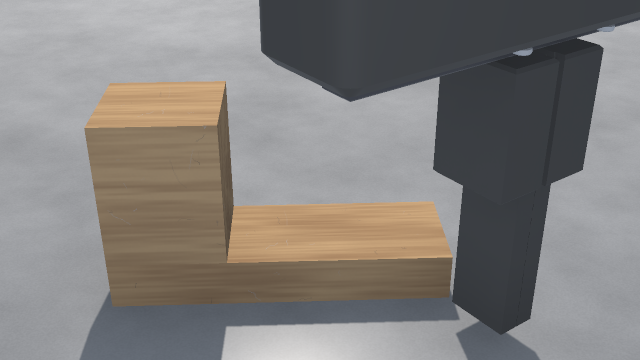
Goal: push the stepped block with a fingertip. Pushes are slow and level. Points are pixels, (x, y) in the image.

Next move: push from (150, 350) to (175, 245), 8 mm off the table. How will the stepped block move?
It slides, and turns clockwise by about 35° (seen from above).
